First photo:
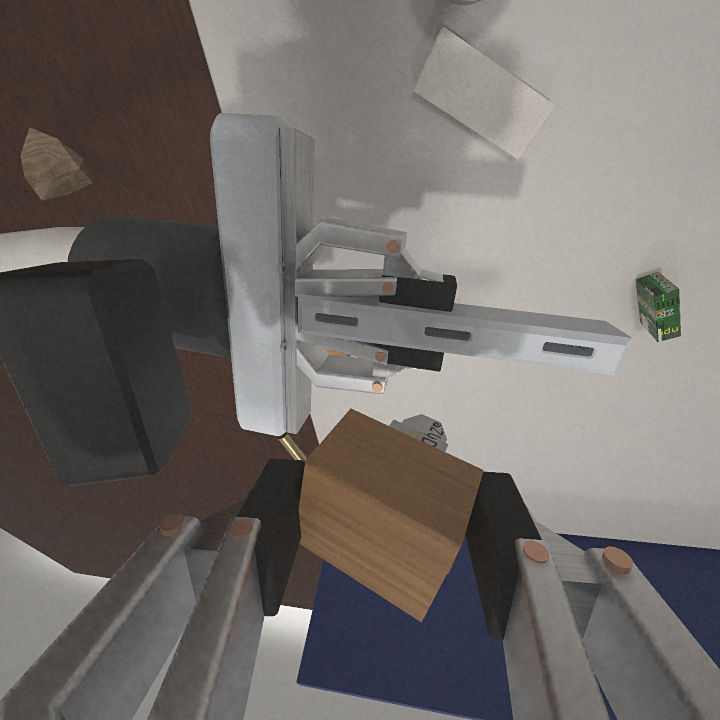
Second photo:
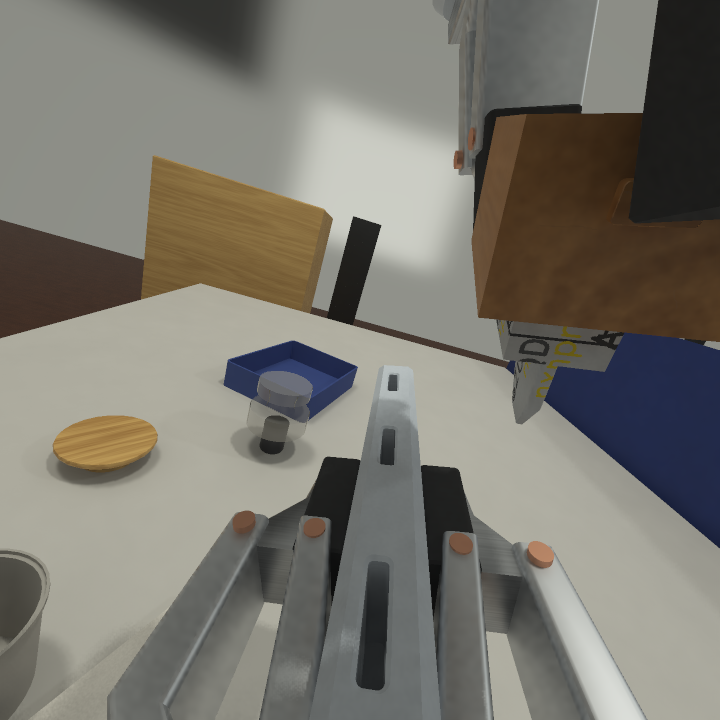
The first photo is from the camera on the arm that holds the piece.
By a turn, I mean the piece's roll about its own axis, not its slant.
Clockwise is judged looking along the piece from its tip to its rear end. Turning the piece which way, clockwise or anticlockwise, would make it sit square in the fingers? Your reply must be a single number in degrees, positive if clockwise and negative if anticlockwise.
12
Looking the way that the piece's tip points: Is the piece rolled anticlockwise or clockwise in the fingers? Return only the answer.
Clockwise
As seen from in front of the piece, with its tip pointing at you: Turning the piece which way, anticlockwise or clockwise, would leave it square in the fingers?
Clockwise
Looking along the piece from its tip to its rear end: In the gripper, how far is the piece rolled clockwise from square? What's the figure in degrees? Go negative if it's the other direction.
-12
